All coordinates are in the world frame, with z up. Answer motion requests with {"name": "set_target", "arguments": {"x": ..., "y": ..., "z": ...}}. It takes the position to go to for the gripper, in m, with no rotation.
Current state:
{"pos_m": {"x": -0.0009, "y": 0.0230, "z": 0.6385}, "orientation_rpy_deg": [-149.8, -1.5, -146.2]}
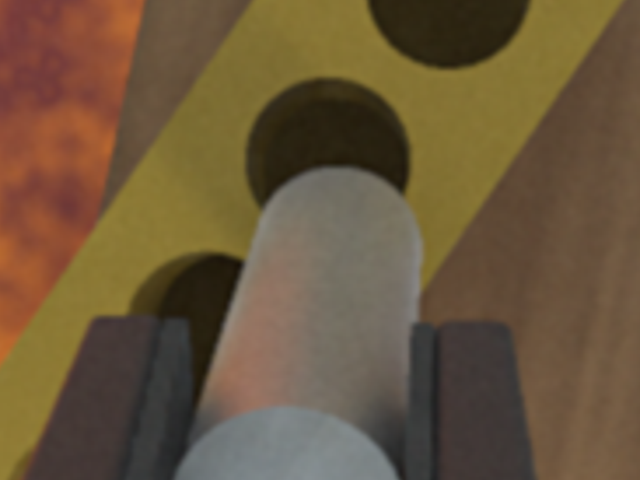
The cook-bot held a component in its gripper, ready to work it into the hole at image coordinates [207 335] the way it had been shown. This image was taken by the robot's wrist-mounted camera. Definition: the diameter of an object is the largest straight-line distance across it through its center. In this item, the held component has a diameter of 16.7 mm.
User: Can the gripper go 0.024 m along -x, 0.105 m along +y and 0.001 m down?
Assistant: {"name": "set_target", "arguments": {"x": -0.0249, "y": 0.1280, "z": 0.6375}}
